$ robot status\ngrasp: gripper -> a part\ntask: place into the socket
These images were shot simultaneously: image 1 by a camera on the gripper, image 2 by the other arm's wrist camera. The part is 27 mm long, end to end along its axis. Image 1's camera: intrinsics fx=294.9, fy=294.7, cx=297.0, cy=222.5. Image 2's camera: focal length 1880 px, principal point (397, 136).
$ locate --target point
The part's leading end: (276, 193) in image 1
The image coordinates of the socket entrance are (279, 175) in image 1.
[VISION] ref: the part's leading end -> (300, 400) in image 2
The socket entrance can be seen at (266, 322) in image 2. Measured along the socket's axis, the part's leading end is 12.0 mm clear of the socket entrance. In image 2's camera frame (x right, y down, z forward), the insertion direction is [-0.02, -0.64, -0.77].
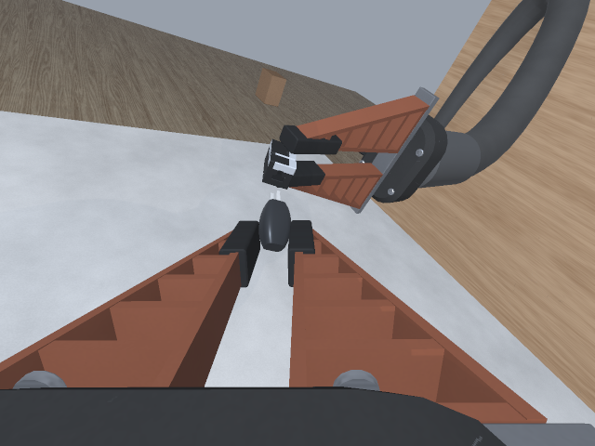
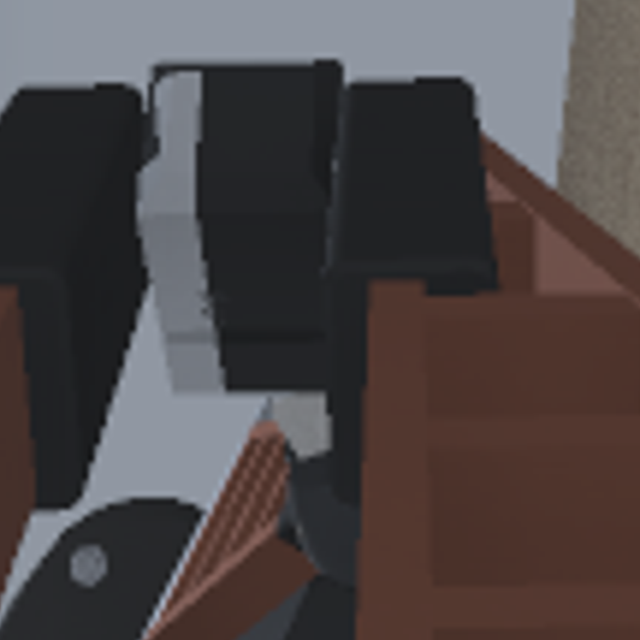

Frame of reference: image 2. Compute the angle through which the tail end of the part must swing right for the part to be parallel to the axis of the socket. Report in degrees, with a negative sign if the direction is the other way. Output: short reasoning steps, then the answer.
Tip at (300, 400)
10 mm back along its center line: (343, 469)
If it were straight, that would be at (306, 462)
The difference has a component of 35.2 px right
At about 11.79 px/mm, that's 35.2 / 11.79 = 3.0 mm
Its tail end leans asin(3.0 / 10) = 17° that way, so its tip points left
Answer: -17
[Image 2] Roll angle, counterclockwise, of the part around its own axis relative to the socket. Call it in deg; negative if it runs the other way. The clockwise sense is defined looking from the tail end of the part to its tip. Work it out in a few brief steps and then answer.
Across its tip, its midline runs from (271, 409) to (328, 391)
Matched to the socket, that would run from (271, 406) to (328, 394)
So it's rolled about 7° clockwise
Answer: -7
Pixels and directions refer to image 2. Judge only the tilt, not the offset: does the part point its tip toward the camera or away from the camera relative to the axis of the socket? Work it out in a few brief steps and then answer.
Tip at (300, 400)
10 mm back along its center line: (343, 469)
If it were straight, that would be at (306, 462)
The difference has a component of 14.1 px toward the camera
At about 10.34 px/mm, that's 14.1 / 10.34 = 1.4 mm
Its tail end leans asin(1.4 / 10) = 8° that way, so its tip points away from the camera
Answer: Away
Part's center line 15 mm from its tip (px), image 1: (275, 221)
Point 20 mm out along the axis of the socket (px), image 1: (278, 201)
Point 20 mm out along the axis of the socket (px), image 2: (283, 456)
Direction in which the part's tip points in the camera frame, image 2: [-0.33, -0.67, -0.66]
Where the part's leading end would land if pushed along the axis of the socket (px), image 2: (291, 316)
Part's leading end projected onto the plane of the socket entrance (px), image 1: (276, 178)
